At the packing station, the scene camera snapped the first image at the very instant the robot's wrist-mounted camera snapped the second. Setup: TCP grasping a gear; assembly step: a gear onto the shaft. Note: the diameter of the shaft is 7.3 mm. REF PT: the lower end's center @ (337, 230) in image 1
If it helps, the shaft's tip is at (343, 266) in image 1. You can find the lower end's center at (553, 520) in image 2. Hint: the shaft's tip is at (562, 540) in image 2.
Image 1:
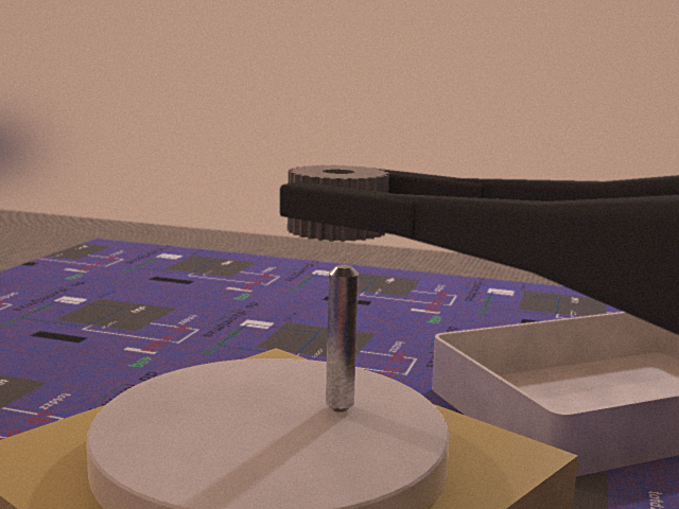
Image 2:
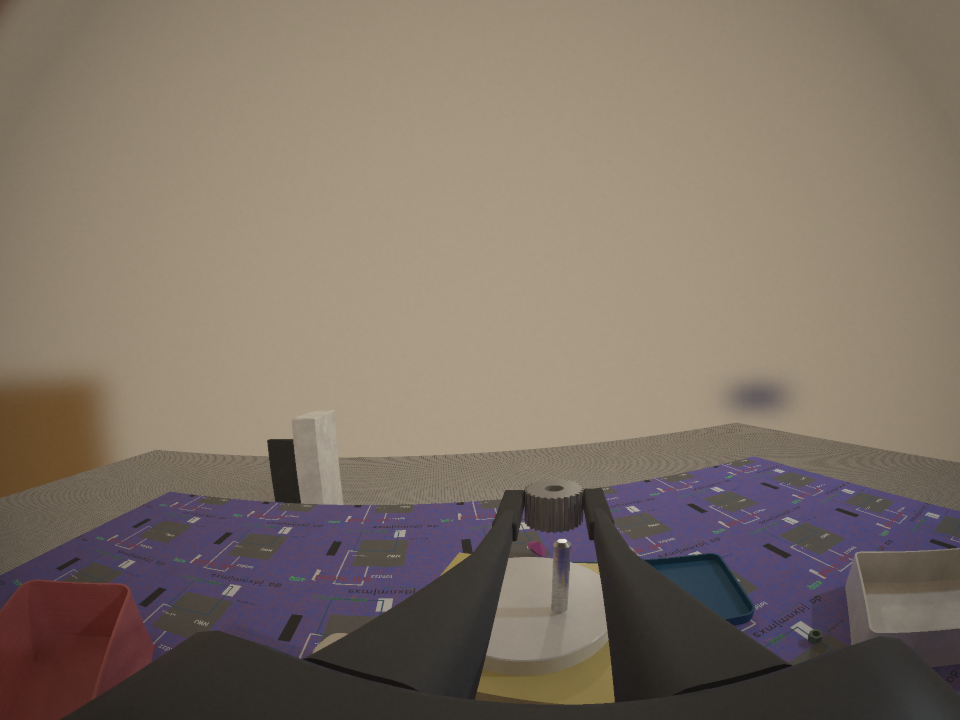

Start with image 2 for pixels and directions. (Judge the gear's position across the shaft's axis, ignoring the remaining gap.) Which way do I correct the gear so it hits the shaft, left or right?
right
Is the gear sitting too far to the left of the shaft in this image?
Yes
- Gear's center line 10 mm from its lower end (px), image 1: (338, 189)
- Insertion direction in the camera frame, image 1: [-0.03, 0.97, 0.23]
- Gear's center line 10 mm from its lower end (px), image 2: (554, 498)
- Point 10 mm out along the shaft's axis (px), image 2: (562, 519)
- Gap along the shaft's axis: 9.5 mm
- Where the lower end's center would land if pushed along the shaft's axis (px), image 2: (553, 541)
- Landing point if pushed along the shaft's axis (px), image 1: (335, 269)
